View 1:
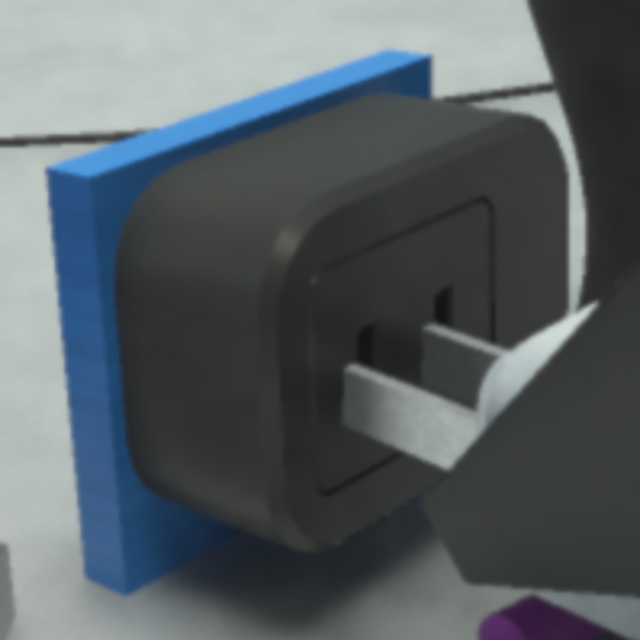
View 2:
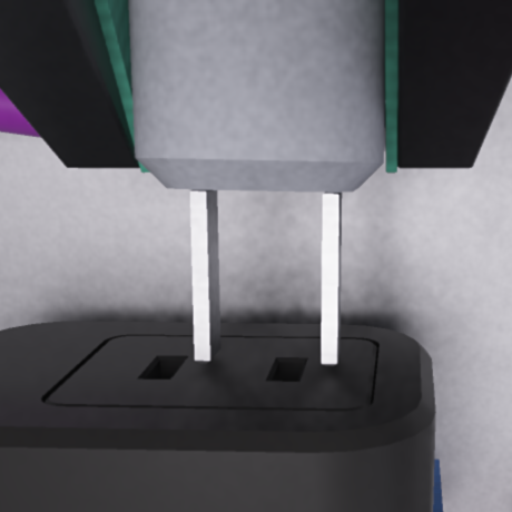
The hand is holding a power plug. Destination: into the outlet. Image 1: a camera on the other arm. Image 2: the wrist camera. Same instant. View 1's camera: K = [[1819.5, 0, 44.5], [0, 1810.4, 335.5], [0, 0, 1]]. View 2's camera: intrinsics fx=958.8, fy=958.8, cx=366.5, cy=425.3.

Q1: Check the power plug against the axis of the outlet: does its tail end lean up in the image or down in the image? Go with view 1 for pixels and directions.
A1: Down
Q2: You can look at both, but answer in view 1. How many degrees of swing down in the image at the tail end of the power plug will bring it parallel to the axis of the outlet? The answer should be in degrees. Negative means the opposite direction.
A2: -5
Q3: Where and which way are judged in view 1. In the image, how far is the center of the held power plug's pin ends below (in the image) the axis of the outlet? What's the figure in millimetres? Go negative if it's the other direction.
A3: 3.5
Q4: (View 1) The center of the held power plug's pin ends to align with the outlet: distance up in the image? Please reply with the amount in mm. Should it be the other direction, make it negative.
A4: 3.5
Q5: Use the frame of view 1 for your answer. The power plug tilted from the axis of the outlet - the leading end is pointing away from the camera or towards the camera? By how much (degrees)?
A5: Towards, 2°
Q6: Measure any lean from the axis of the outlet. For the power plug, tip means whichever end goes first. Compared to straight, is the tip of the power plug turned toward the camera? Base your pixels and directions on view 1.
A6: Yes
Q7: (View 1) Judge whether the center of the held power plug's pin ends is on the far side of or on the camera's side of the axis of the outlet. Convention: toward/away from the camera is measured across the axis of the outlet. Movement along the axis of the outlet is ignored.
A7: Camera's side
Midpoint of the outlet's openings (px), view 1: (407, 343)
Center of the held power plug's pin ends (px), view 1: (385, 372)
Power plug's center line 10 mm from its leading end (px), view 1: (466, 404)
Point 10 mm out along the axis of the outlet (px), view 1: (488, 364)
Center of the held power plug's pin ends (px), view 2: (269, 359)
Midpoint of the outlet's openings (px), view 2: (225, 368)
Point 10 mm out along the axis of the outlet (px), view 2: (220, 270)
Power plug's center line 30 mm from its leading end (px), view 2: (267, 48)
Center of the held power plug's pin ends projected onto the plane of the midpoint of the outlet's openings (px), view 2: (269, 363)
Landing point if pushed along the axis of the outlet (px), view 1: (381, 371)
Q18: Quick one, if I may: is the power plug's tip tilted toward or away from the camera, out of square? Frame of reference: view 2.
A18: Toward
